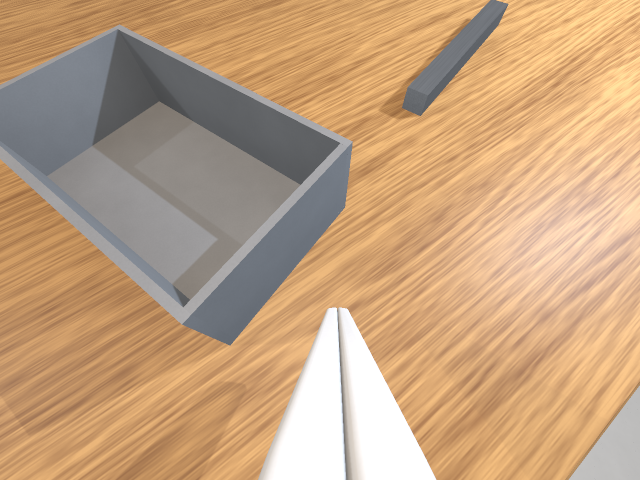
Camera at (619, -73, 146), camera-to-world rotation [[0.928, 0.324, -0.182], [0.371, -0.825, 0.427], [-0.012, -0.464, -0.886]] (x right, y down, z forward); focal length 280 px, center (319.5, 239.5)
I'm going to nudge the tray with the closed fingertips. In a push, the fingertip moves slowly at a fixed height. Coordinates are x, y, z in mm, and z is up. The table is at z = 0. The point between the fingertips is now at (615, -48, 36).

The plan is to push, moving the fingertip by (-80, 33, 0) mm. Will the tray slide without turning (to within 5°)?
Yes

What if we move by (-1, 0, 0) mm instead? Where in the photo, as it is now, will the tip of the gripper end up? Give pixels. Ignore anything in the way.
(333, 313)

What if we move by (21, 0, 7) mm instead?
(393, 332)
